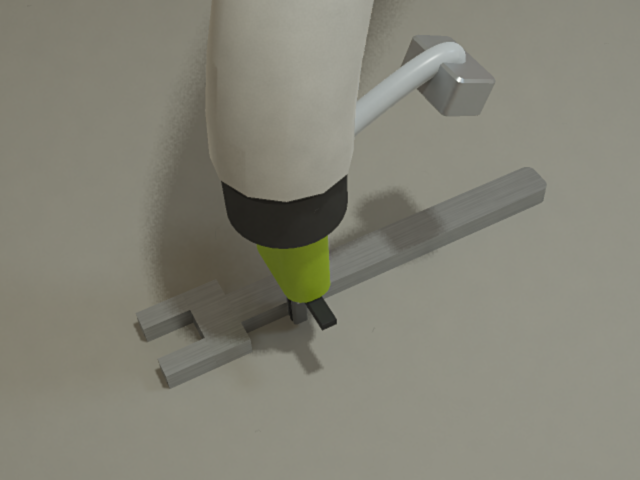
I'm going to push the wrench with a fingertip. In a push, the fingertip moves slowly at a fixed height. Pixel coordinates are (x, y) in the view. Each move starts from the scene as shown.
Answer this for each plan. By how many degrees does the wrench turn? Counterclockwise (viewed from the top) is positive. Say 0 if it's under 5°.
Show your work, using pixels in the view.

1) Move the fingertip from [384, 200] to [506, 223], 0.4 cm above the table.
Center of mass: [339, 269]
Looking along the push, its line passes 6.9 cm left of the center of mass.
Pushing on the left turns it clockwise.
Answer: -11

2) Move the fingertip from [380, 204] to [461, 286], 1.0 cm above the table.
Center of mass: [339, 269]
Looking along the push, its line passes 5.4 cm left of the center of mass.
Pushing on the left turns it clockwise.
Answer: -26

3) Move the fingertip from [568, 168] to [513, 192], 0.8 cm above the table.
Center of mass: [339, 269]
The line of the push goes through the center of mass.
That leaves almost no lever to turn it.
Answer: 0

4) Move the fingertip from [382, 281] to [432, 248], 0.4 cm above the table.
Center of mass: [339, 269]
Looking along the push, its line passes 2.4 cm right of the center of mass.
The fingertip meets that side 80° from head-on, so it slides along it, and the force ends up near the center of mass.
Answer: 0
